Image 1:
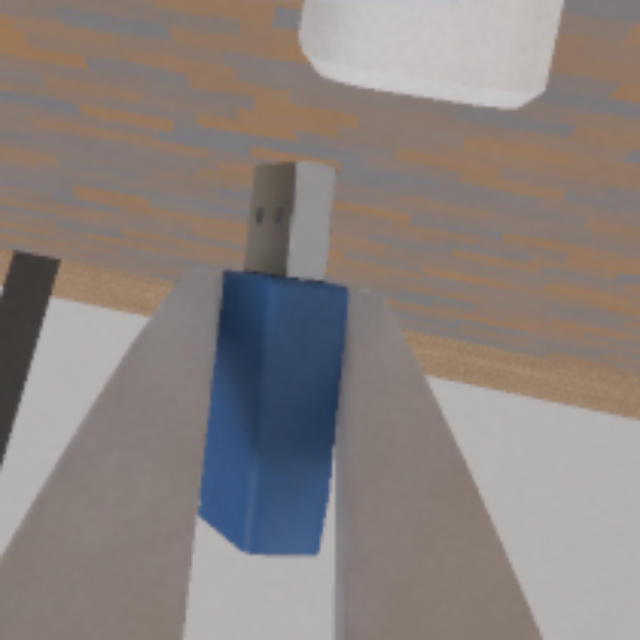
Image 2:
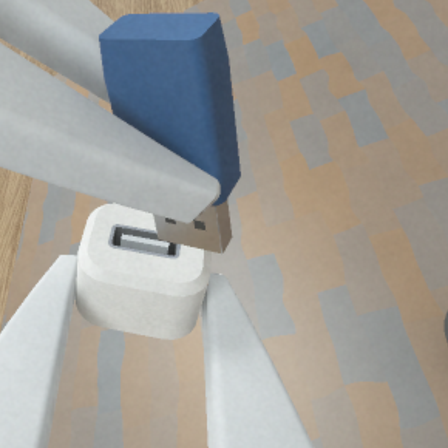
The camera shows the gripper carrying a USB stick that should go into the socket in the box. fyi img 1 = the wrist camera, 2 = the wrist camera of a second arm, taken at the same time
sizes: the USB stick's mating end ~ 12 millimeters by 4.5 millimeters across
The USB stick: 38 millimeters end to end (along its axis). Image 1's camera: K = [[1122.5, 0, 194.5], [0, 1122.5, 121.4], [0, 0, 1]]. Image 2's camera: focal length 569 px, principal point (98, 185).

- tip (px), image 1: (294, 164)
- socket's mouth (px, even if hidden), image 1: (406, 78)
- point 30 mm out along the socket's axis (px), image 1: (353, 364)
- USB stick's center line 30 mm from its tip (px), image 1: (264, 450)
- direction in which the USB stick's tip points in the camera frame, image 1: [0.11, -0.99, 0.11]
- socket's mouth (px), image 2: (145, 241)
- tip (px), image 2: (194, 238)
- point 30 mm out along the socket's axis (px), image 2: (165, 116)
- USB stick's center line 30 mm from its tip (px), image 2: (167, 82)
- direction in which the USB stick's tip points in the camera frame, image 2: [0.22, 0.79, 0.57]
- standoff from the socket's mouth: 12.1 mm
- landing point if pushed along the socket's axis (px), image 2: (183, 283)
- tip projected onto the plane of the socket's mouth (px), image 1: (312, 53)
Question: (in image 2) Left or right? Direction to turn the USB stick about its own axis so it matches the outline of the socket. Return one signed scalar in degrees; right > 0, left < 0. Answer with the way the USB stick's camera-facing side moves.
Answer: +20
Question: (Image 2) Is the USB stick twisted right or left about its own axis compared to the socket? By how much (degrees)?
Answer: left, 20 deg
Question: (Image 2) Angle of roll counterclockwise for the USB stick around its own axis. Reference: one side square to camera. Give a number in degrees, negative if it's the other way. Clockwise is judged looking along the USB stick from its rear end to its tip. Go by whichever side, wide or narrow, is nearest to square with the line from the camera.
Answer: -30
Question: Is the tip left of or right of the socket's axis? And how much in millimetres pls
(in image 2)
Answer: right, 8.8 mm
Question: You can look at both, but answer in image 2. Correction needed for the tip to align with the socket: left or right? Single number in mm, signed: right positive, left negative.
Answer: -8.8
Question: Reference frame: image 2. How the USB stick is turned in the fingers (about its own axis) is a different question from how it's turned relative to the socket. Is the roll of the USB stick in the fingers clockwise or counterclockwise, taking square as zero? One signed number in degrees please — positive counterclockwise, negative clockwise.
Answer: -20
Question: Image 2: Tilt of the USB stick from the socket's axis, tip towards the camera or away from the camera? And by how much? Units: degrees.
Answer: towards, 2 deg
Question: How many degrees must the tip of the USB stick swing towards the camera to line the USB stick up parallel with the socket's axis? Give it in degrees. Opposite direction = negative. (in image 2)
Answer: -2
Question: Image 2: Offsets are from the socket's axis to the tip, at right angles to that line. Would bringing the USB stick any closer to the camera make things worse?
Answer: Yes
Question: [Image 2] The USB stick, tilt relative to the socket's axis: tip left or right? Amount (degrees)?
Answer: right, 17 deg
